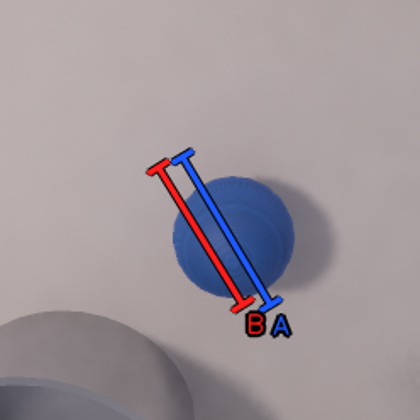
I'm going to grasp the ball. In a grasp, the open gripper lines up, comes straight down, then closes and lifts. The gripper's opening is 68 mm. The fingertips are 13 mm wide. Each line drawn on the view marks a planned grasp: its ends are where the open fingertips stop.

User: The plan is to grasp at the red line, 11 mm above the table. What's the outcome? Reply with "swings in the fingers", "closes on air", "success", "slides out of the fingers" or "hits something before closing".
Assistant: success
